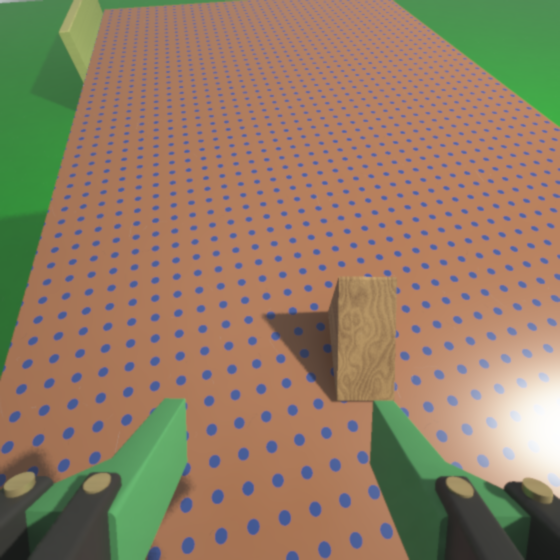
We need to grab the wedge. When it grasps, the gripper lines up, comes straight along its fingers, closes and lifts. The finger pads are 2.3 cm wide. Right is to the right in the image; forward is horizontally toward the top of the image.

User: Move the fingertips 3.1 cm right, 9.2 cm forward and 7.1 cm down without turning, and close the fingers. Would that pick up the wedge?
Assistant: No

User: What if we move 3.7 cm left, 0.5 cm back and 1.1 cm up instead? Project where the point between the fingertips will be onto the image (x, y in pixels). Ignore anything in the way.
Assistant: (149, 447)

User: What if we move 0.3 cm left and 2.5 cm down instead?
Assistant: (271, 439)
